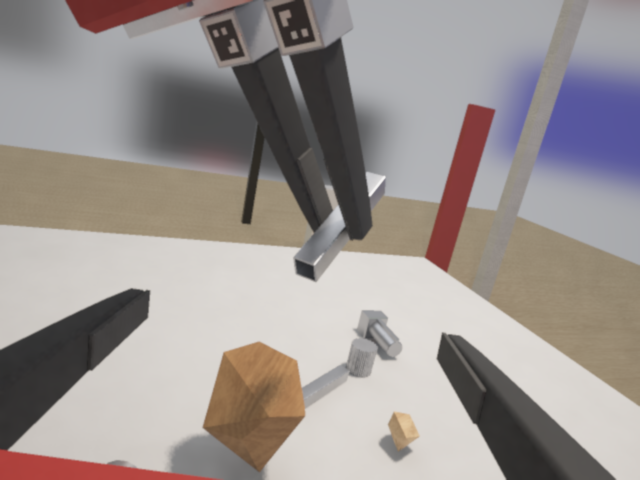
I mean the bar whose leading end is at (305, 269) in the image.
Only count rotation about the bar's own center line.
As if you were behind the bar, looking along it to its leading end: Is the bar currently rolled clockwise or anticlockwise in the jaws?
Anticlockwise
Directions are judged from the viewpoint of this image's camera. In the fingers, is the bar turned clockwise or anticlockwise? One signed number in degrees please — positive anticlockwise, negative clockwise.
-16
